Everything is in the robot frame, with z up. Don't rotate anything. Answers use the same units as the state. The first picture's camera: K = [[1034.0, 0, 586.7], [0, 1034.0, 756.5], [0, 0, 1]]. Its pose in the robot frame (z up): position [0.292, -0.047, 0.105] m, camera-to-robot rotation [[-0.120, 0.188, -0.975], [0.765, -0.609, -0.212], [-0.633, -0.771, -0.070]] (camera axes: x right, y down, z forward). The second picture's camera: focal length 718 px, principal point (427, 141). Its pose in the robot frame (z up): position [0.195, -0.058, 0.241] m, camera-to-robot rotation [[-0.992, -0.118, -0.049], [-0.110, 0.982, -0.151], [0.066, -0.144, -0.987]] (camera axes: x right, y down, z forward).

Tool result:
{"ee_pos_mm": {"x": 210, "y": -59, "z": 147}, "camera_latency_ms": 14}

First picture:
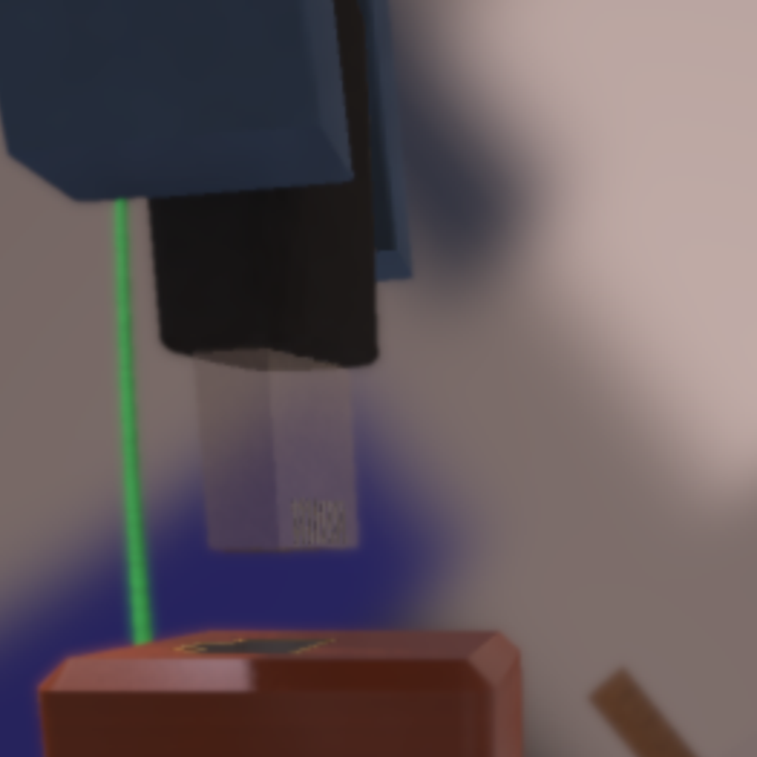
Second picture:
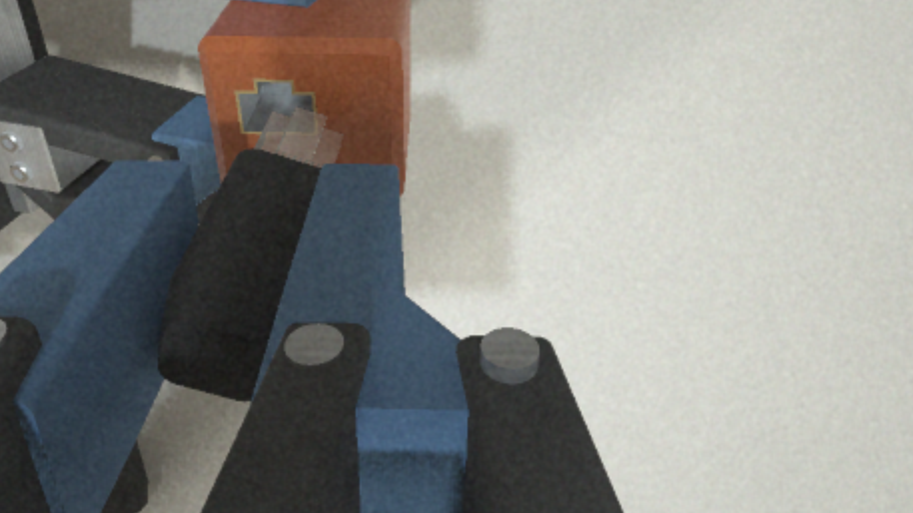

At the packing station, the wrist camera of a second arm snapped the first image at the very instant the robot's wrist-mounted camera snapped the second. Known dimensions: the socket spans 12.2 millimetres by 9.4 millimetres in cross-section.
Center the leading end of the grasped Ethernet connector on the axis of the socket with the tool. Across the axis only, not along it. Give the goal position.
{"x": 216, "y": -59, "z": 147}

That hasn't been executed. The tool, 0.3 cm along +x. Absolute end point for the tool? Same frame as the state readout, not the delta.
{"x": 213, "y": -59, "z": 147}
